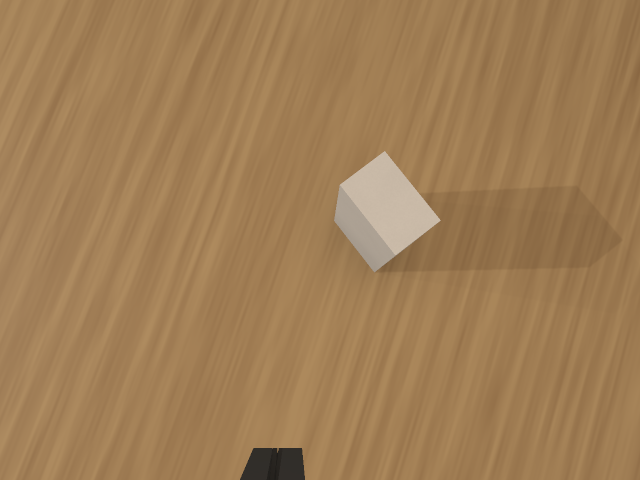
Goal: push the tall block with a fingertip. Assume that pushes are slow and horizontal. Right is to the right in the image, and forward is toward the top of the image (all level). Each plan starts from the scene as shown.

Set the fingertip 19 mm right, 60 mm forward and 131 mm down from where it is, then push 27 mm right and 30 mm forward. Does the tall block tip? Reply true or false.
true

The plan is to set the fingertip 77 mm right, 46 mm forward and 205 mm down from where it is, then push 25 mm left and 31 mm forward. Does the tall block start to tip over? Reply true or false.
false

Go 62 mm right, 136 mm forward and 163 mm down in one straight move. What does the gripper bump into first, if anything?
The tall block

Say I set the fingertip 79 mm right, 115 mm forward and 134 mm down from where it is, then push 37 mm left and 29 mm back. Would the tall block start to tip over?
Yes.

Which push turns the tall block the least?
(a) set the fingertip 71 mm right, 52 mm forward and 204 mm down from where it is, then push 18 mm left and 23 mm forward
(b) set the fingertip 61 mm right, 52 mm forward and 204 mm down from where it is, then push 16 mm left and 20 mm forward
(a)

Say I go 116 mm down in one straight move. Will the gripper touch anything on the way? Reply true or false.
false

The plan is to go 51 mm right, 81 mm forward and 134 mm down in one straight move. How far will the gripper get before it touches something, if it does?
About 142 mm
